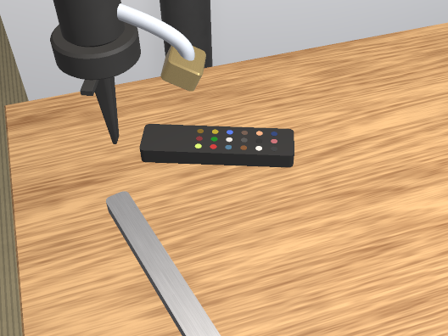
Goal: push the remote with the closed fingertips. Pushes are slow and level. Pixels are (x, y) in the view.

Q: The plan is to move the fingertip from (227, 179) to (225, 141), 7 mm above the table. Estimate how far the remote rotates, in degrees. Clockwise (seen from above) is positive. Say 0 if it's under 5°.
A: -20
